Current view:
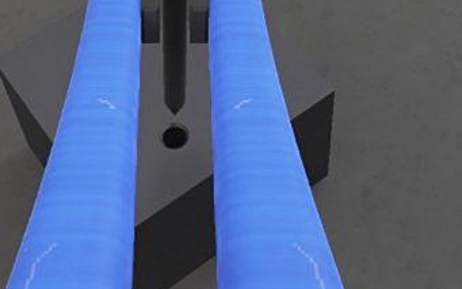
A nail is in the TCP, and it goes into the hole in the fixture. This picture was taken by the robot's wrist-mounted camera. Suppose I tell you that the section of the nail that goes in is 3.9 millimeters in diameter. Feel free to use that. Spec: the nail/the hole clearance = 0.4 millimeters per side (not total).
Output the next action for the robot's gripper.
Swing the nail's upper end 4° to the left and 6° further from the camera, pivoting on its tip. Move the nail 0.8 mm to the left. Then push it straight in.
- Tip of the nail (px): [174, 113]
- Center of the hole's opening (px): [174, 135]
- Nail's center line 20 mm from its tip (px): [174, 62]
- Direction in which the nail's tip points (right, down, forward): [0.00, 0.53, 0.85]
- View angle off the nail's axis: 25°
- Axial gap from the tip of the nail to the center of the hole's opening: 8.0 mm
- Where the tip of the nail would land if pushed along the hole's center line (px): [178, 134]
